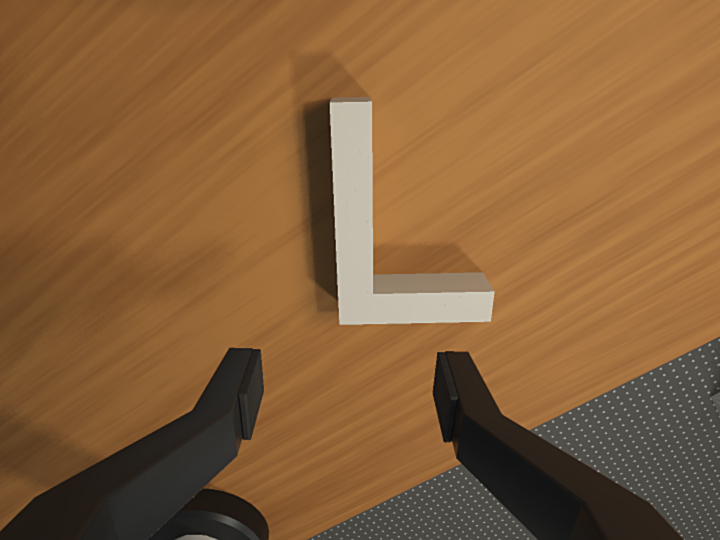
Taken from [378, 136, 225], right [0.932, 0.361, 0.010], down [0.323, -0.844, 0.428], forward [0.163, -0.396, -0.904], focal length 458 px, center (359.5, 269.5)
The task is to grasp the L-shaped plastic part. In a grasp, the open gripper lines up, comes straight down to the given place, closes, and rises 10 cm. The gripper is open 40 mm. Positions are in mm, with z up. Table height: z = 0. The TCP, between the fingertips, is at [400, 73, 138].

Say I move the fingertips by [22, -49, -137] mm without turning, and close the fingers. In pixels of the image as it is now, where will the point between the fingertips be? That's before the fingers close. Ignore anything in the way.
[358, 294]

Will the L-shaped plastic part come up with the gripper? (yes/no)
no
